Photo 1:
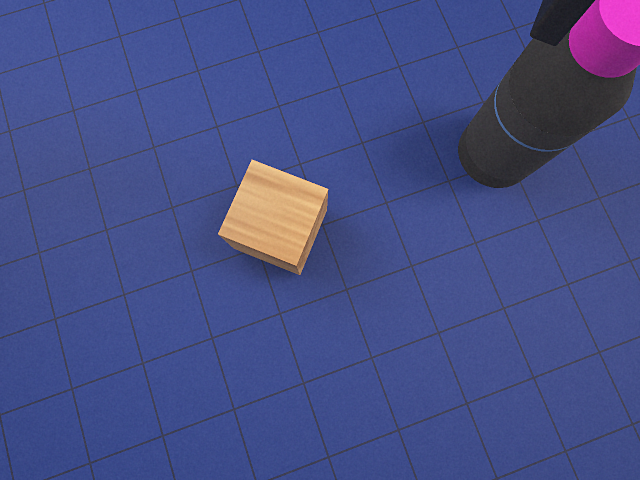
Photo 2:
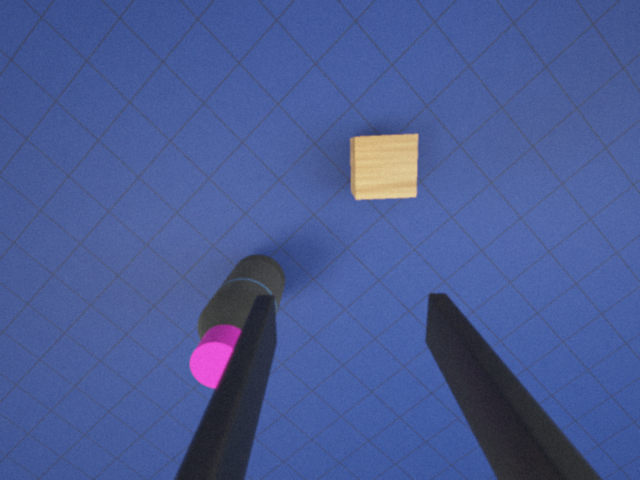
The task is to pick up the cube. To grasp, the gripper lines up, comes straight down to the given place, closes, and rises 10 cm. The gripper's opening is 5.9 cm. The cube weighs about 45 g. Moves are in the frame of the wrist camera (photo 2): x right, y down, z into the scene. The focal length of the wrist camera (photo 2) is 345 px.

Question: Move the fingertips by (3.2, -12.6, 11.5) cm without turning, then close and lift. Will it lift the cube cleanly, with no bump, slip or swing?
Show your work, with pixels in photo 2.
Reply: Open fingertips: (340, 110) and (421, 109)
Their height above the table: 1.6 cm
Way in: clear.
Between the pads: nothing. They close 0.7 cm to the side of it.
Answer: No

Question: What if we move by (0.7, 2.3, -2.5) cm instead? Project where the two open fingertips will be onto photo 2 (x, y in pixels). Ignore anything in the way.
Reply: (288, 405) and (471, 405)

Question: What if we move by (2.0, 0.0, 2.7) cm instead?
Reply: (325, 306) and (450, 304)

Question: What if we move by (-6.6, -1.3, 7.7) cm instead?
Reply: (184, 269) and (279, 268)

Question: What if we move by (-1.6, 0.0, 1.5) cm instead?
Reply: (245, 311) and (379, 309)
